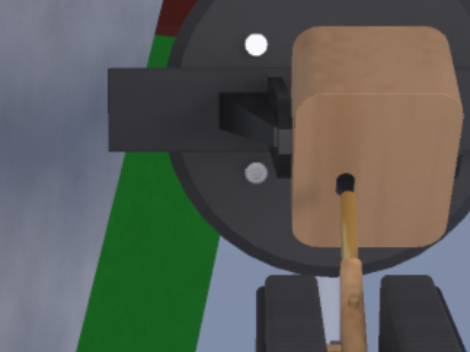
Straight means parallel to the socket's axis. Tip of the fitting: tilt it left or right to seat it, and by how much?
Left by 2°
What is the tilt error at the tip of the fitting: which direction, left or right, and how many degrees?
Right, 2°
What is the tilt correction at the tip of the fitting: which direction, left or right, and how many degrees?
Left, 2°
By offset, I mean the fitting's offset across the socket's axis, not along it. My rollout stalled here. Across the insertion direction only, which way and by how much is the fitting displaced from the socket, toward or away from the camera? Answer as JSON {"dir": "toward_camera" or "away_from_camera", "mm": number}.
{"dir": "toward_camera", "mm": 1.2}
